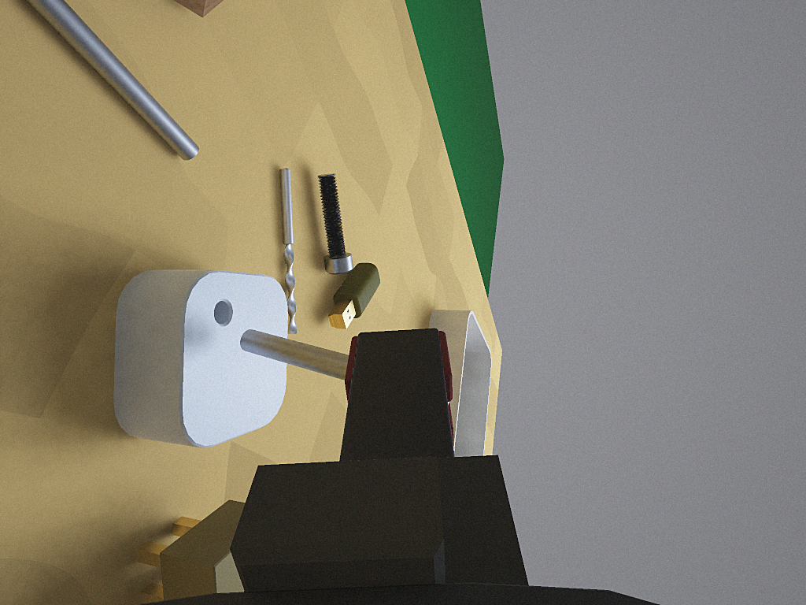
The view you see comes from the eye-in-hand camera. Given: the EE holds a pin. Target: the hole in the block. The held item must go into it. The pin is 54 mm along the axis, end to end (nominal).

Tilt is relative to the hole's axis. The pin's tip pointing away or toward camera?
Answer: away
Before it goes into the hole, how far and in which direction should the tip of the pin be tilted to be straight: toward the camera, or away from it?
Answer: 7.0° toward the camera
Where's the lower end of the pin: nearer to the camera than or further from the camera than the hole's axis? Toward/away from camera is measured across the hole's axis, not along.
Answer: Further
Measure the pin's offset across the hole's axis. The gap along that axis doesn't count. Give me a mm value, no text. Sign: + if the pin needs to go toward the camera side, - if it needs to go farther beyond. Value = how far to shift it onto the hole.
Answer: 1.4
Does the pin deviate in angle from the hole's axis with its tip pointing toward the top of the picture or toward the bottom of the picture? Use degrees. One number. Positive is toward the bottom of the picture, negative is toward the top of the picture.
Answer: -9.1
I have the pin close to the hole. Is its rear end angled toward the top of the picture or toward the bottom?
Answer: Bottom
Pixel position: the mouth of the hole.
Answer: [223, 312]
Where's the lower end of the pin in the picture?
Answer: [248, 340]
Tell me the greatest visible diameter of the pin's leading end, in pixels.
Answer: 23
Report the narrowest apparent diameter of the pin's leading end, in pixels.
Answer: 16
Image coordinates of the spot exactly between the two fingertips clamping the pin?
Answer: [401, 371]
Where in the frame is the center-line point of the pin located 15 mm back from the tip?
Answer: [294, 353]
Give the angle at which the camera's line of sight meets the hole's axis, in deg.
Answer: 50.7
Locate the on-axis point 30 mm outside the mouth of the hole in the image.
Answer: [328, 316]
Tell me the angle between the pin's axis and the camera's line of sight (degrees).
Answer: 47.4
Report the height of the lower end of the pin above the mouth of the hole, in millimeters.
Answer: 7.1
